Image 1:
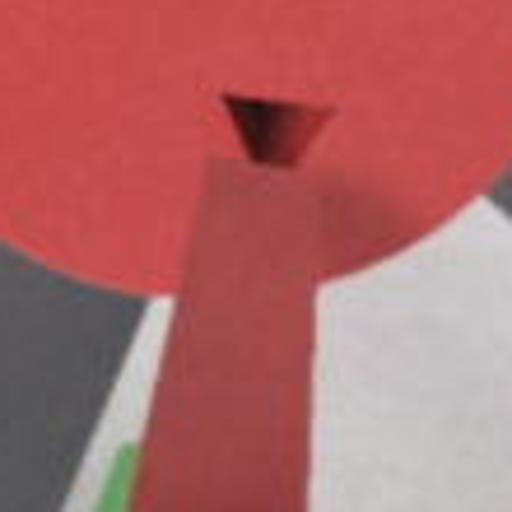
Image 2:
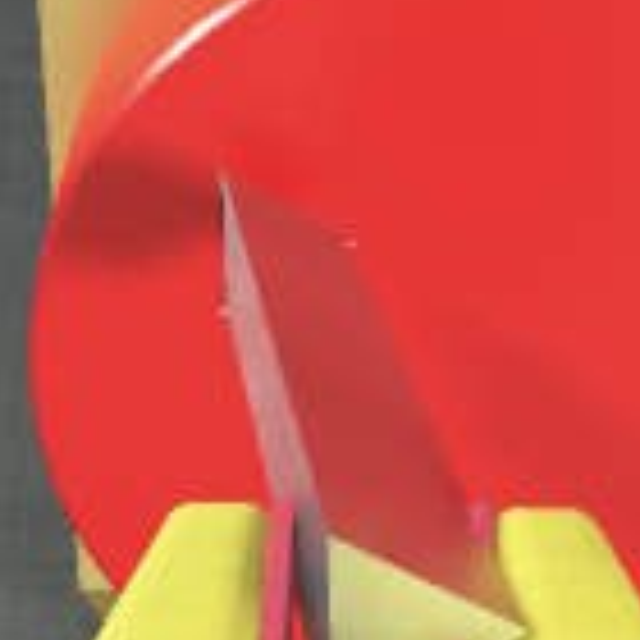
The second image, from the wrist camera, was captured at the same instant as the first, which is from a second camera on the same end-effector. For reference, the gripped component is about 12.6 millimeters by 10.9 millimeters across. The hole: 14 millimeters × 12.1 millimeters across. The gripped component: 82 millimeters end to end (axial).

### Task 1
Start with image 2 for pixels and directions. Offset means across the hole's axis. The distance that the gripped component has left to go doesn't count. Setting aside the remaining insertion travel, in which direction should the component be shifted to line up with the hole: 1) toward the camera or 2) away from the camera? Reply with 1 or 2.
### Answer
2
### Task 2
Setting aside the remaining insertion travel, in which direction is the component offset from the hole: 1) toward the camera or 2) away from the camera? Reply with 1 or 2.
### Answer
1
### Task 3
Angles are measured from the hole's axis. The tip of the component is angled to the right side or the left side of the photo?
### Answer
It is angled to the left side.
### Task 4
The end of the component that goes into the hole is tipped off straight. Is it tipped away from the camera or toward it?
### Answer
away
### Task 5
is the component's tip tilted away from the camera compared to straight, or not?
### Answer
yes
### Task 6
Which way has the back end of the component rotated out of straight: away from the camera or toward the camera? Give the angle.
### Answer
Toward the camera, 7.4°
